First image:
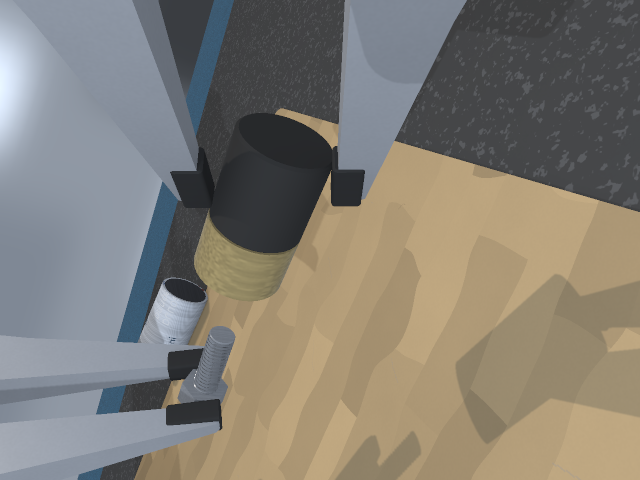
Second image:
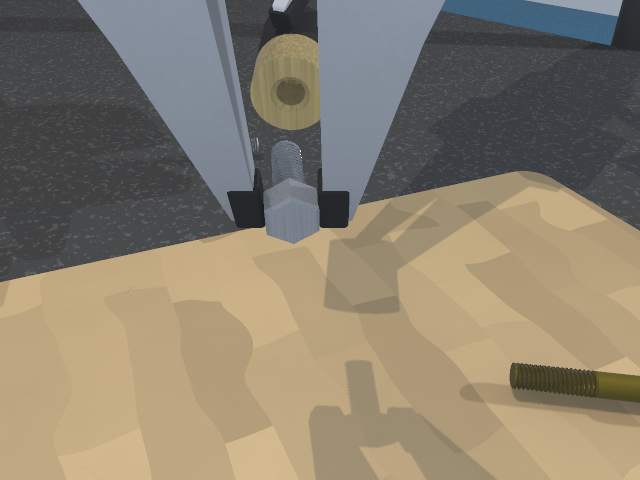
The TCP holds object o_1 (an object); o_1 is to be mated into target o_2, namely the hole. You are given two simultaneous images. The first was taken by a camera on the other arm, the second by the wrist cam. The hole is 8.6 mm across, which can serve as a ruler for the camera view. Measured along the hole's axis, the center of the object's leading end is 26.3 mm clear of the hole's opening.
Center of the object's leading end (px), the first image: (222, 334)
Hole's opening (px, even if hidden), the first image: (238, 268)
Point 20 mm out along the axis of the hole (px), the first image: (219, 318)
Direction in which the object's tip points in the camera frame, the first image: [0.33, -0.82, -0.47]
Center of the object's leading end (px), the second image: (285, 152)
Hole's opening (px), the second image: (290, 95)
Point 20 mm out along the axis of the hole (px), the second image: (286, 131)
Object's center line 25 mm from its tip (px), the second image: (291, 212)
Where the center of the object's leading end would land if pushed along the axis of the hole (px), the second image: (290, 102)
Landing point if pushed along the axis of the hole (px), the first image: (247, 269)
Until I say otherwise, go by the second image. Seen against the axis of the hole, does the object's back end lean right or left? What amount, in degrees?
Right, 6 degrees
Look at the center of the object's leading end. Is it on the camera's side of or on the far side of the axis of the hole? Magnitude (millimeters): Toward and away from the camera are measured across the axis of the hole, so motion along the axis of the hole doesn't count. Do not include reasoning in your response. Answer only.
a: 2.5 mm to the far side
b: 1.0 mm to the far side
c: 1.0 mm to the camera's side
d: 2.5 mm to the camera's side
a
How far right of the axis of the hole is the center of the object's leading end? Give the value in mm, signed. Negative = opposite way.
0.4
